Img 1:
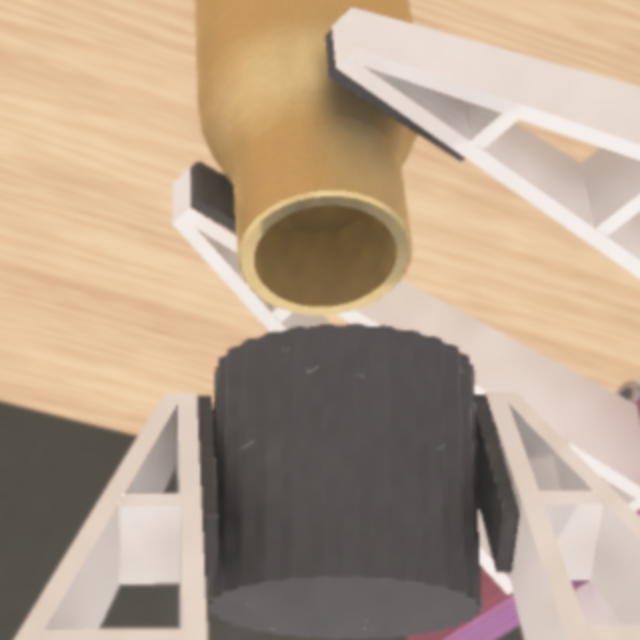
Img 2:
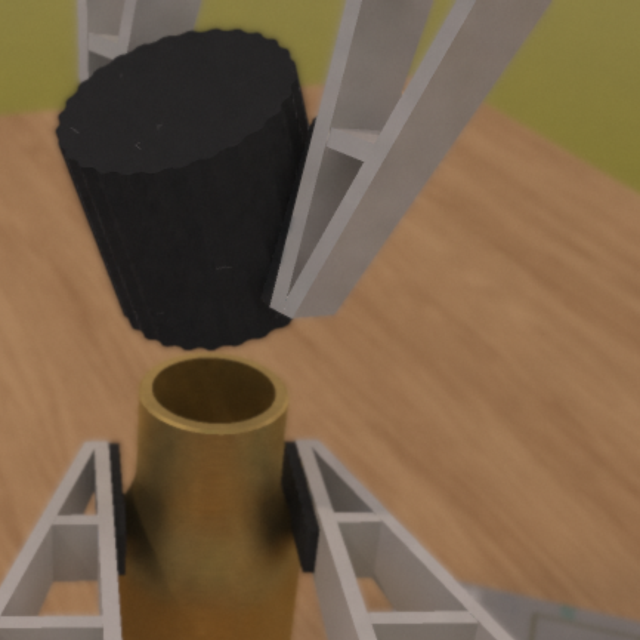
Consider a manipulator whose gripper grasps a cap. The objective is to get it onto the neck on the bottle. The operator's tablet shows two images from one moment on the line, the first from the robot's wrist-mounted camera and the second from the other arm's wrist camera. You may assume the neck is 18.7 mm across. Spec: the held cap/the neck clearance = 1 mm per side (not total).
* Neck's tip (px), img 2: (213, 389)
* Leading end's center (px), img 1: (343, 372)
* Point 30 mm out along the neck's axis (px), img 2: (229, 161)
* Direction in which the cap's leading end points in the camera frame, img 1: [0.02, -0.93, 0.36]
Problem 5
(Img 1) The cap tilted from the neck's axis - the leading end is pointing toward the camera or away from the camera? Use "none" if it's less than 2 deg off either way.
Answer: Toward
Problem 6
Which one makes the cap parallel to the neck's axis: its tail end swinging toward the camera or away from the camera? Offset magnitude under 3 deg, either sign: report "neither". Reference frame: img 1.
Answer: Toward
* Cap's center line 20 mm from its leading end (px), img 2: (183, 131)
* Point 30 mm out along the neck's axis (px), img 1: (346, 479)
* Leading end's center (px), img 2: (226, 273)
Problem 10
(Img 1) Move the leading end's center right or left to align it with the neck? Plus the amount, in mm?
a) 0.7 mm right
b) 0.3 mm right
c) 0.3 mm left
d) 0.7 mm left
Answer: d
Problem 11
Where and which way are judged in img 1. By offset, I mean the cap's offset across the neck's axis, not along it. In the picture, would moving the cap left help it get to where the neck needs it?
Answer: Yes
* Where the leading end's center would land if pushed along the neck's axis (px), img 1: (332, 257)
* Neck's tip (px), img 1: (325, 257)
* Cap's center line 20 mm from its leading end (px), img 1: (344, 566)
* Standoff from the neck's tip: 16.4 mm
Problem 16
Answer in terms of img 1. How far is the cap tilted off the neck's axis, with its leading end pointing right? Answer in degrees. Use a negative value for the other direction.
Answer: 5
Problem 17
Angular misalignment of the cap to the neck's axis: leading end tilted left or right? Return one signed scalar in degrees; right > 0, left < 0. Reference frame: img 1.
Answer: 5
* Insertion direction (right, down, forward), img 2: [-0.01, 0.84, 0.54]
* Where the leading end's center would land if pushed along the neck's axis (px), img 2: (217, 391)
